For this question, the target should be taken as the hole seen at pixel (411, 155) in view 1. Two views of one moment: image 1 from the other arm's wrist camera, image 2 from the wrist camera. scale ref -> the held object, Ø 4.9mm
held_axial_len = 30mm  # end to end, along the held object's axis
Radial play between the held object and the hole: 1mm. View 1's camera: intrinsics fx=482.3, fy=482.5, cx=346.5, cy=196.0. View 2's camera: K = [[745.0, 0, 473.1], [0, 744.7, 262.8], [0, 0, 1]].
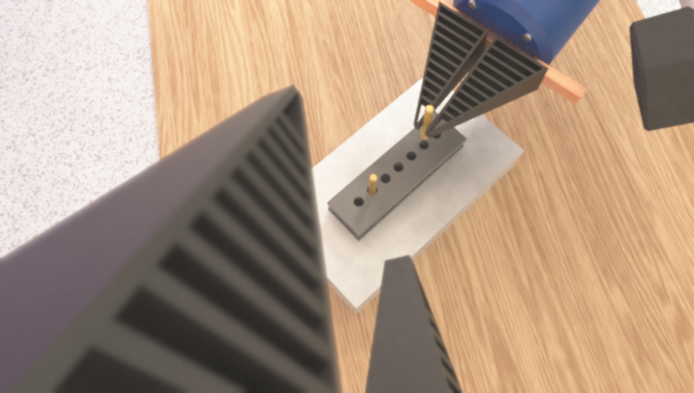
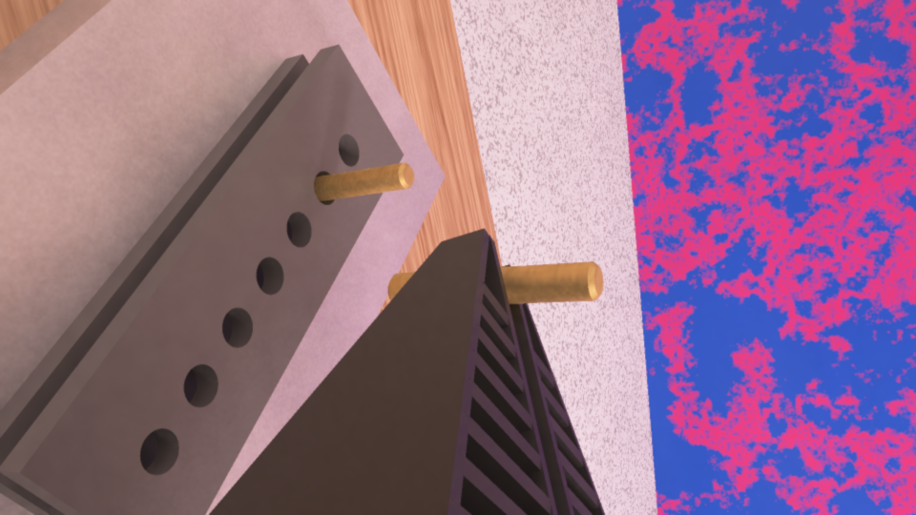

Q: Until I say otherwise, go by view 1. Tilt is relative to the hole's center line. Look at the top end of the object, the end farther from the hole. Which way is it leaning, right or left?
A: Left
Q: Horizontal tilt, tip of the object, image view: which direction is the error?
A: Right
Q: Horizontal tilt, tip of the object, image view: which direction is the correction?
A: Left
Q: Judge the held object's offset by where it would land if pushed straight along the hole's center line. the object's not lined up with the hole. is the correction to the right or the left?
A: to the left
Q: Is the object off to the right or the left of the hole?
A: It's off to the right.
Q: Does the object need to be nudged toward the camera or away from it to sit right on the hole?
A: Away from it
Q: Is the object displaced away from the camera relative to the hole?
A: No
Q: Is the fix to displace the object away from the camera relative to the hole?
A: Yes
